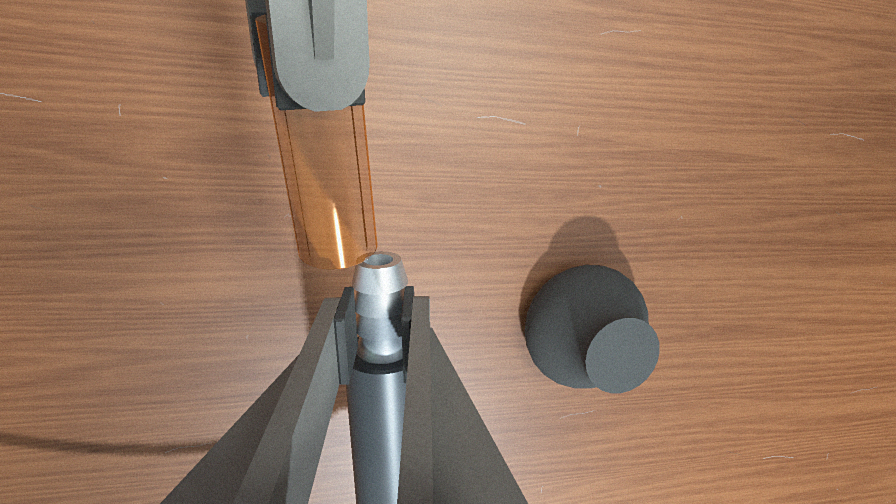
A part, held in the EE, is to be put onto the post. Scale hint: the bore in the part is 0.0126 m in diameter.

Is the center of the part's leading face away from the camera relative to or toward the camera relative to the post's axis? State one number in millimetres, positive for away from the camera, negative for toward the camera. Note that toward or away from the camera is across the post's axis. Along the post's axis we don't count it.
4.3
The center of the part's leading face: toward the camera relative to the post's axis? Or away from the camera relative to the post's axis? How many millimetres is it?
Away, 4.3 mm
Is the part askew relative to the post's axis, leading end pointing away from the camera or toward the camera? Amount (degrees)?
Away, 8°
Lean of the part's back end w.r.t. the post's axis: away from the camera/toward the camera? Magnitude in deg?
Toward, 8°
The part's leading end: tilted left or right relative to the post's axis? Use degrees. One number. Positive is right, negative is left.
2
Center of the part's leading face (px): [338, 249]
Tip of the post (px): [378, 259]
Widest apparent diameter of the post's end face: 45 px
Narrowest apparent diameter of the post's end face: 17 px
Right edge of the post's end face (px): [401, 258]
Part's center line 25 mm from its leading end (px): [322, 138]
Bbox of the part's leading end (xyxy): [298, 230, 377, 270]
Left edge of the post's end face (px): [356, 261]
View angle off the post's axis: 67°
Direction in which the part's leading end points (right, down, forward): [0.02, 0.86, 0.51]
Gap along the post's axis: 1.4 mm
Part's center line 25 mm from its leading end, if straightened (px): [328, 133]
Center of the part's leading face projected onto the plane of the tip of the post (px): [338, 254]
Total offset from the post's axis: 9.4 mm
